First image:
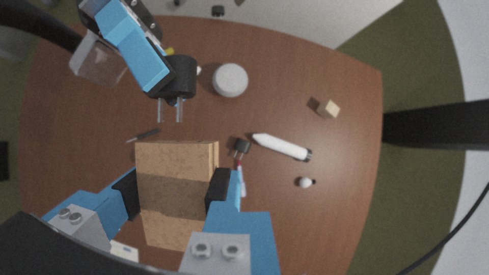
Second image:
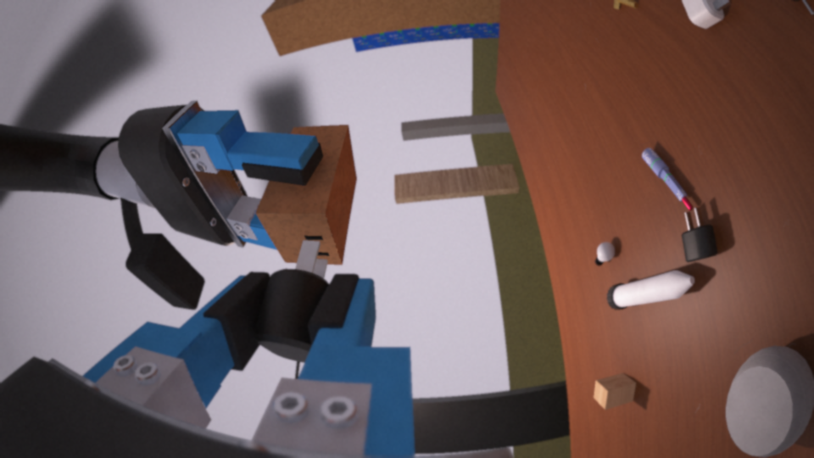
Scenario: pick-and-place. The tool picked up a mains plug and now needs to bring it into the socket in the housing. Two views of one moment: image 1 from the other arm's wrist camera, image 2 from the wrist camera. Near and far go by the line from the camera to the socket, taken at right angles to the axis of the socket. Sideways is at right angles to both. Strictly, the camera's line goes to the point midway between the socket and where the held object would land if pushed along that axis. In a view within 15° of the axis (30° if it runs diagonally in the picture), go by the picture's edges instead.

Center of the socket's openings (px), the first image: [188, 141]
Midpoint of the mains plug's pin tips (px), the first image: [170, 122]
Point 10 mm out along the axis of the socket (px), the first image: [188, 123]
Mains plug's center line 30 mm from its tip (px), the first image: [172, 75]
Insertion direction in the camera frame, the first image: [-0.01, 1.00, 0.02]
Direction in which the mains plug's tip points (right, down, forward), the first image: [-0.02, 1.00, 0.07]
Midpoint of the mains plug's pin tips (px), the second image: [316, 250]
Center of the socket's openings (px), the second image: [317, 246]
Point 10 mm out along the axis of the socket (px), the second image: [313, 266]
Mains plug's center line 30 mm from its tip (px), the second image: [298, 326]
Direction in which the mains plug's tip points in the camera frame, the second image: [0.06, -0.81, 0.59]
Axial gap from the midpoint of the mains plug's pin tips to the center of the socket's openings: 11 mm
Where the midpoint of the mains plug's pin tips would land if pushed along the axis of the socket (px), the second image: [321, 227]
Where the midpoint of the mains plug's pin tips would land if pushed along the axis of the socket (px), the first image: [169, 140]
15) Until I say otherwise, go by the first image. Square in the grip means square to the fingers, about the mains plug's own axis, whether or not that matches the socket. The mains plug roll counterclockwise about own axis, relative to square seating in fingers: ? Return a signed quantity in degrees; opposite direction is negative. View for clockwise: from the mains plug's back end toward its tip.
0
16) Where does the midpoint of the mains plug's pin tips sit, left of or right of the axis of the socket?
Left
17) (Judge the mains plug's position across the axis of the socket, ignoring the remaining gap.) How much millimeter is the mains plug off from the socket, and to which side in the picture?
11 mm to the left
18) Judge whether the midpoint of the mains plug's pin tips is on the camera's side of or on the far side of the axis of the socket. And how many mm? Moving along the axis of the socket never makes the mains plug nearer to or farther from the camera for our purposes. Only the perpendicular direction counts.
Far side, 10 mm
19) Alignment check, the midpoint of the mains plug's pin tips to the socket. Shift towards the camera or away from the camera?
Towards
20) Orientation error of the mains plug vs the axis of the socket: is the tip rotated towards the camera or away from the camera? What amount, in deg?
Away, 2°
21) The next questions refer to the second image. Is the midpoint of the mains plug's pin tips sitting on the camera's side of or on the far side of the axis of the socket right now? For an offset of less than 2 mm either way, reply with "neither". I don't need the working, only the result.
Camera's side
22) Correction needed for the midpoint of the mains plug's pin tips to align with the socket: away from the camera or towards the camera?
Away
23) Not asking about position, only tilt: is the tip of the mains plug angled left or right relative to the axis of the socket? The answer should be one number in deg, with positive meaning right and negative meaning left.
2
